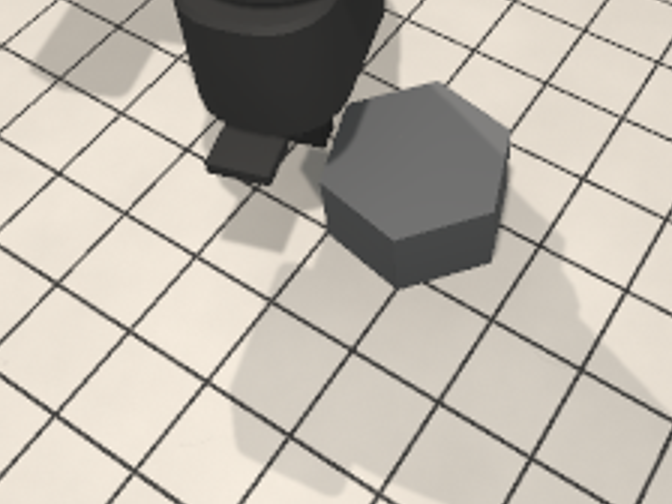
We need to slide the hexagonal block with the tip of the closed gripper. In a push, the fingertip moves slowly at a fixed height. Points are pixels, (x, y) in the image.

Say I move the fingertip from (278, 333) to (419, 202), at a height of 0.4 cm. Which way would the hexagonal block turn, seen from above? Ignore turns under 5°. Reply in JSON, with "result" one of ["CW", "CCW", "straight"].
{"result": "straight"}
